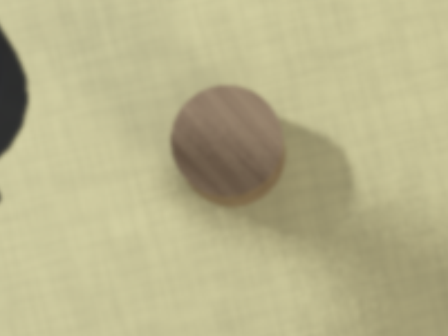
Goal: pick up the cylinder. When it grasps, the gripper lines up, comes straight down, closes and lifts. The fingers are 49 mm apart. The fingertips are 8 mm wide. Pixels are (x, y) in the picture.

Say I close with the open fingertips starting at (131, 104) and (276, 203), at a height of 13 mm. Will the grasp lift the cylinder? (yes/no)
yes
